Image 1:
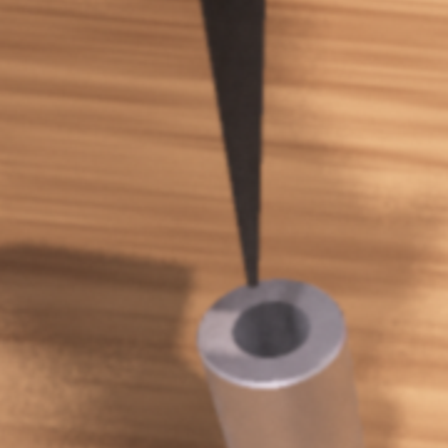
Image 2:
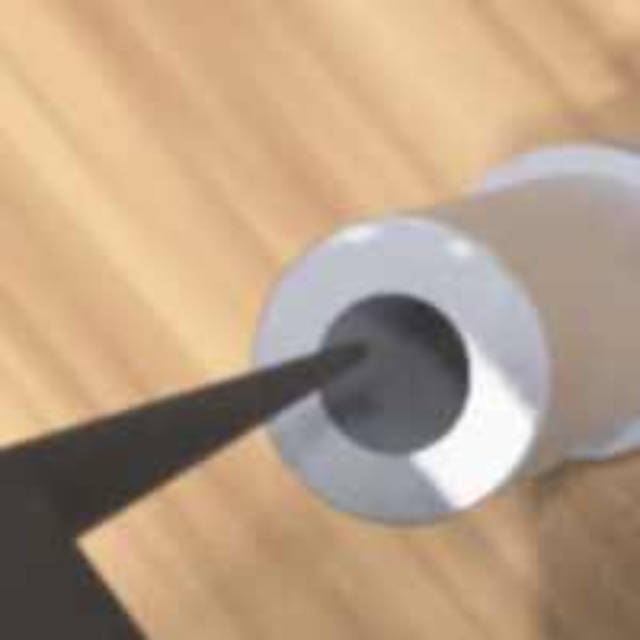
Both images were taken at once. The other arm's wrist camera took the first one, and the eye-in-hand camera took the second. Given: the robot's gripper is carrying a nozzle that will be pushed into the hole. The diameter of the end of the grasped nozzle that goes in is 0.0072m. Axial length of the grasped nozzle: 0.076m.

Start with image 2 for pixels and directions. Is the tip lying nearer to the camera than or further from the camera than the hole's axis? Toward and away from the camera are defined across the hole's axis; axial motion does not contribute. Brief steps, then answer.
Image 2: tip at (359, 351), hole at (392, 374)
Image 1: tip at (252, 285), hole at (271, 329)
Let g be the gap along the axis, d the offset away from image 2's camera, and s the offset downward in image 2
s ≈ -2.1 mm
In image 2 it looks 1.3 mm out along the axis: 0.39 g + 0.92 d + 0.02 s = 1.3
In image 1 it looks 5.6 mm out along the axis: 0.71 g + 0.51 d + 0.48 s = 5.6
Solving: g = 11.9 mm, d = -3.6 mm
=> Nearer
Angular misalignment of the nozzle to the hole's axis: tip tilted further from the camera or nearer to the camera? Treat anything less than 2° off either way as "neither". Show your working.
If it were straight, the nozzle would be seen about 24° from end-on
It's seen about 38° from end-on
Its rear end leans 38 - 24 = 14° further from the camera, so its tip points nearer to the camera
=> Nearer
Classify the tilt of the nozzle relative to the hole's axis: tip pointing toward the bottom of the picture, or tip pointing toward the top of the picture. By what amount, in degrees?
Up, 3°
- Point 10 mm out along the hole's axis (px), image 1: (258, 273)
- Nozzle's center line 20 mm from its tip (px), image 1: (241, 126)
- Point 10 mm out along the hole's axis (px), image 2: (330, 399)
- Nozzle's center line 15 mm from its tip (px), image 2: (200, 422)
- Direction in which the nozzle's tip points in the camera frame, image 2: [0.71, -0.33, 0.62]
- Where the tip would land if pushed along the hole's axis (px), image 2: (433, 324)
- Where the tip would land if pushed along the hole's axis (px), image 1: (268, 352)
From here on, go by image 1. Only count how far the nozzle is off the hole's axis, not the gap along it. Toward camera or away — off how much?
4.1 mm toward the camera.
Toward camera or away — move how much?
4.1 mm away from the camera.
